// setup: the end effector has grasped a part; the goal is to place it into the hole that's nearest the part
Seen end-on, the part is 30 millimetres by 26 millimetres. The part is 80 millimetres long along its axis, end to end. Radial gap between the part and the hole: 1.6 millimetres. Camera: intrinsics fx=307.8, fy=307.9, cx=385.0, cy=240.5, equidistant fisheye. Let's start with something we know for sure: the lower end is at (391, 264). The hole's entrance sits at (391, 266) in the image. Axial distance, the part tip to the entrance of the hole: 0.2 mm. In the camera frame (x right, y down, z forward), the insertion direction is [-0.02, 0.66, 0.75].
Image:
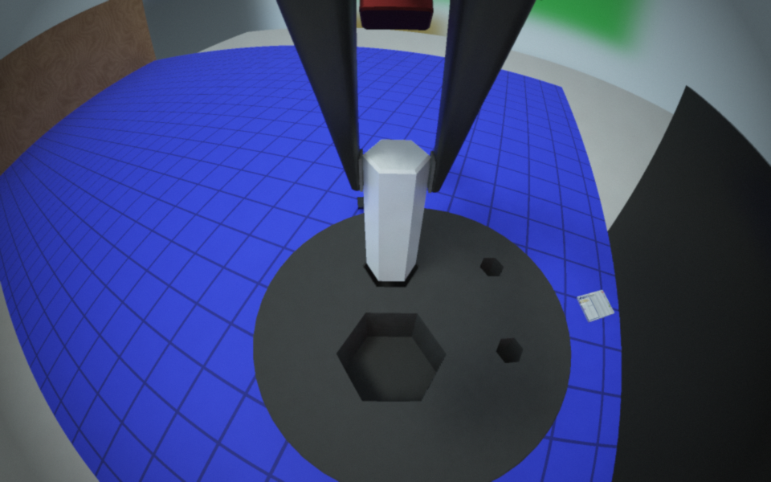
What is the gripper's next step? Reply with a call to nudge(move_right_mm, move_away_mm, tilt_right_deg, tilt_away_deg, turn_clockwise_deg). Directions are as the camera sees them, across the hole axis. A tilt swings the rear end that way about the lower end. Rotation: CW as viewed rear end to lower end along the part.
nudge(0.1, -1.2, 0, 0, 0)

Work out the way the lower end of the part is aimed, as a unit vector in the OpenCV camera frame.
[-0.02, 0.65, 0.76]

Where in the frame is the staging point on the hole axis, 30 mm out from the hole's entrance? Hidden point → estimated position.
(393, 233)

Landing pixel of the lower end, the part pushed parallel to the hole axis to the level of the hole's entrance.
(391, 264)
